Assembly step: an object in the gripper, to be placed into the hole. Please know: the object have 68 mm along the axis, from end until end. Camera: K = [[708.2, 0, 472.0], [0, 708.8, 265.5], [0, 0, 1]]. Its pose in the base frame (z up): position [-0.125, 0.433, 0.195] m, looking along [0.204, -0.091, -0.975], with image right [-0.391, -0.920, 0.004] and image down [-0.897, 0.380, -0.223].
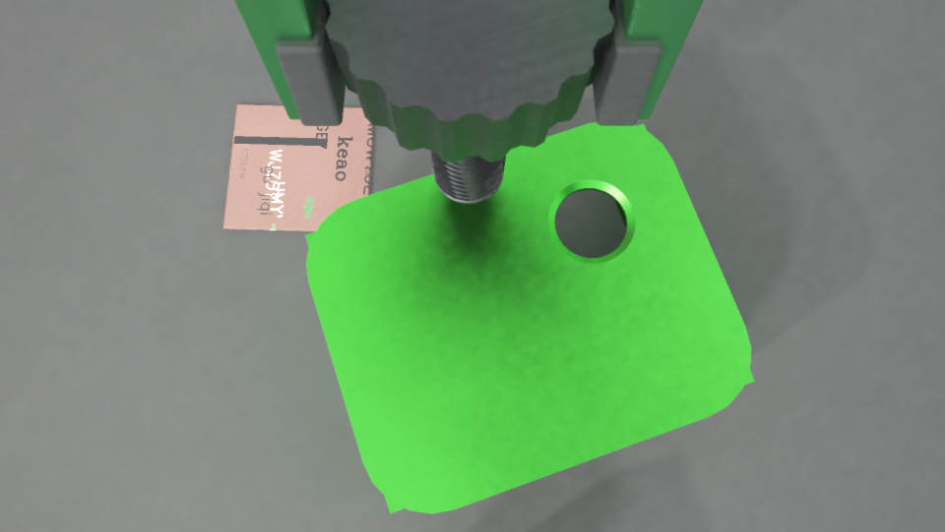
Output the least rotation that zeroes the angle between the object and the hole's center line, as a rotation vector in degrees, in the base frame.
[0, 0, 0]
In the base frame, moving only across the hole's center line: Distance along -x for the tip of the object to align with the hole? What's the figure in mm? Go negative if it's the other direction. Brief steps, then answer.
Move right ≈ 29.8 mm, along [-0.62, -0.78, 0.00]
Move farther from the camera ≈ -0.9 mm, along [0.78, -0.62, 0.00]
x: 29.8 × -0.62 + -0.9 × 0.78 = -19.2 mm
Final answer: 19.2
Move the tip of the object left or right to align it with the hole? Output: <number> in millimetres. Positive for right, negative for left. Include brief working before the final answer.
Tip at [468, 171], hole at [591, 221]
Gap along the axis ≈ 9.1 mm
Pushed straight in, it lands at [468, 185]
Its miss has a component of 128.5 px left
Scale that way ≈ 4.31 px/mm
Offset = 128.5 / 4.31 = 29.8 mm
Final answer: 29.8
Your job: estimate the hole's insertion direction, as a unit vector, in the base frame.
[0.00, 0.00, -1.00]
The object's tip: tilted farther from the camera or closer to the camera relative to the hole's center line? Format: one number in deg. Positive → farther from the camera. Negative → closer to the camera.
0
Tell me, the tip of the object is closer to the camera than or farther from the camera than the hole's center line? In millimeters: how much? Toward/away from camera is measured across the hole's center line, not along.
farther, 0.9 mm
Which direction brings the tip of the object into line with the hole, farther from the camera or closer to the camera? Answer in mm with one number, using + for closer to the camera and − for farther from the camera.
0.9
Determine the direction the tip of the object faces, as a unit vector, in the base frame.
[0.00, 0.00, -1.00]
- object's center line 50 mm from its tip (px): [468, 54]
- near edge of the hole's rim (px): [583, 255]
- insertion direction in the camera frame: [0.00, 0.22, 0.97]
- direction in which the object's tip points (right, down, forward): [-0.01, 0.23, 0.97]
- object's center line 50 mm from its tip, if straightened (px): [467, 55]
